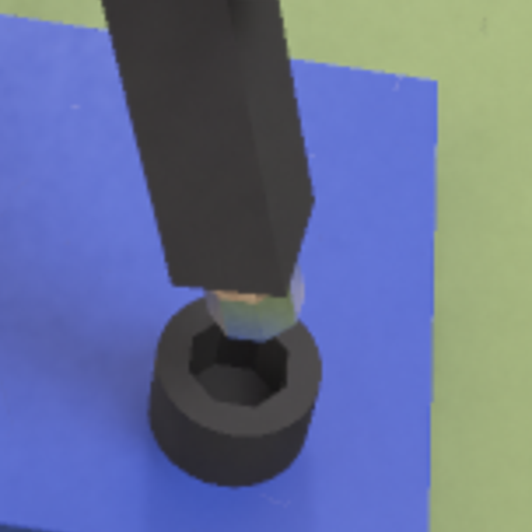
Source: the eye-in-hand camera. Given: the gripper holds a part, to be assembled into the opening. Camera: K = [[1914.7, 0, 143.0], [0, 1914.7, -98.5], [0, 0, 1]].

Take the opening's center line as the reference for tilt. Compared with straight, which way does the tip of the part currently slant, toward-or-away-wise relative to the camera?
Toward the camera
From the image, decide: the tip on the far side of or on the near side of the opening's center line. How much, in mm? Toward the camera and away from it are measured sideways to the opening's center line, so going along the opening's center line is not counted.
near side, 2 mm
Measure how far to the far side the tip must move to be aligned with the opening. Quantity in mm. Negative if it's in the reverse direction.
+2
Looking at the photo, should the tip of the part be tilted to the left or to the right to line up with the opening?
To the left.
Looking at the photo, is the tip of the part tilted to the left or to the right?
To the right.
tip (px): x=257, y=306
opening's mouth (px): x=239, y=361
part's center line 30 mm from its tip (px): x=196, y=18
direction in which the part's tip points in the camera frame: [0.18, 0.80, 0.58]
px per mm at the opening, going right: 11.9
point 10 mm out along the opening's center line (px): x=253, y=292
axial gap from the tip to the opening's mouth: 12 mm
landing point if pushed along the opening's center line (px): x=240, y=386
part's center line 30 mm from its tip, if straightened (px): x=312, y=53
